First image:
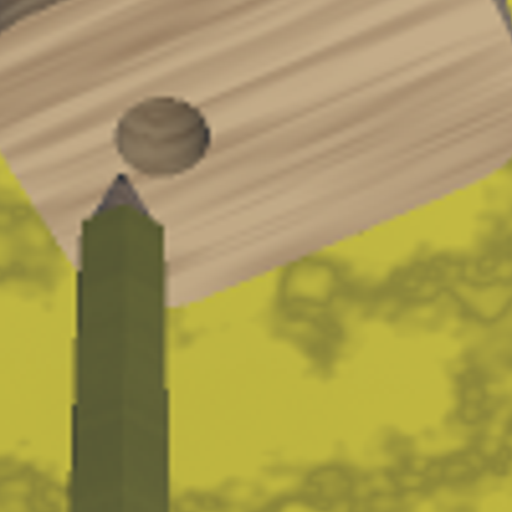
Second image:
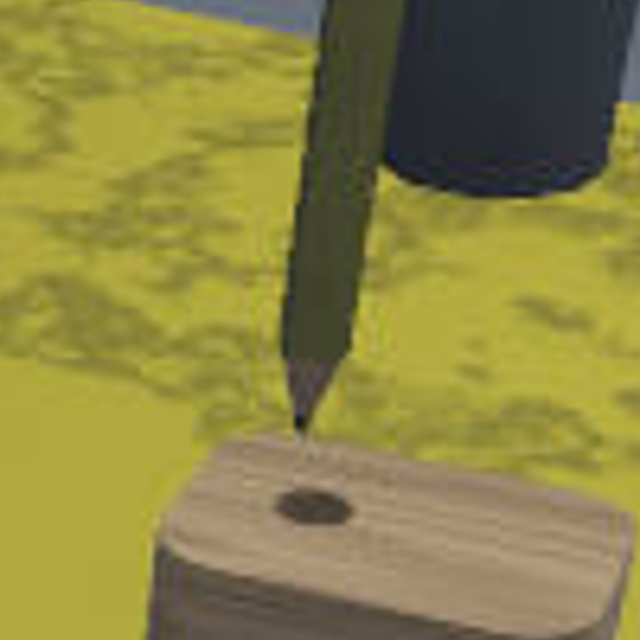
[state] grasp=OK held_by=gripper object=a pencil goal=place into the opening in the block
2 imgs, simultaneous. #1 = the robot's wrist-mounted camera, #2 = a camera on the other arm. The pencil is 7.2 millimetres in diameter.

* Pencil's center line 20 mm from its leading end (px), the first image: (120, 325)
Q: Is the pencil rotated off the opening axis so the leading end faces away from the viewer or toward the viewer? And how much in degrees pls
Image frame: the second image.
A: 0 deg
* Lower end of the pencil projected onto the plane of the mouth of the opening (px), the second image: (291, 493)
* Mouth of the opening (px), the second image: (313, 507)
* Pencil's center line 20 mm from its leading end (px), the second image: (328, 245)
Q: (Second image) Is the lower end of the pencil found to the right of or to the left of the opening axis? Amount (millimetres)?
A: 2 mm left
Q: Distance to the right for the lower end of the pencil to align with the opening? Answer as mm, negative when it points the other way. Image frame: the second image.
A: 2
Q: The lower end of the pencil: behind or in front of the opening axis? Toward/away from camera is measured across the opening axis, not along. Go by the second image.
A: Behind
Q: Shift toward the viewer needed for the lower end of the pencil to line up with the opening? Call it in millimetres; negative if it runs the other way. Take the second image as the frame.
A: 2
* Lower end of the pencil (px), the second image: (300, 432)
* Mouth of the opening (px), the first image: (162, 137)
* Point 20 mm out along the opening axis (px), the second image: (340, 324)
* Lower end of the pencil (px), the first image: (121, 177)
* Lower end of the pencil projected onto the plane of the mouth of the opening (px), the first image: (122, 132)
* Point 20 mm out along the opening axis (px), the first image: (165, 276)
